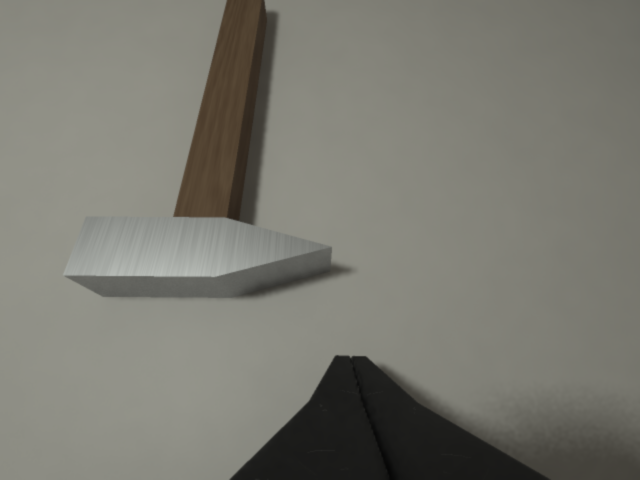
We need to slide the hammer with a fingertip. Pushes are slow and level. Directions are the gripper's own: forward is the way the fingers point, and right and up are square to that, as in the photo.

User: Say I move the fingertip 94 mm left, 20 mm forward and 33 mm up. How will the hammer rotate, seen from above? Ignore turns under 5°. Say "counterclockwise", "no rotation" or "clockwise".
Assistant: clockwise

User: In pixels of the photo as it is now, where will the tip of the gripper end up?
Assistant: (122, 265)

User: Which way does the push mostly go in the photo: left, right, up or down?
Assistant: left

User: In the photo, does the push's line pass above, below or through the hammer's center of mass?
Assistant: Below it
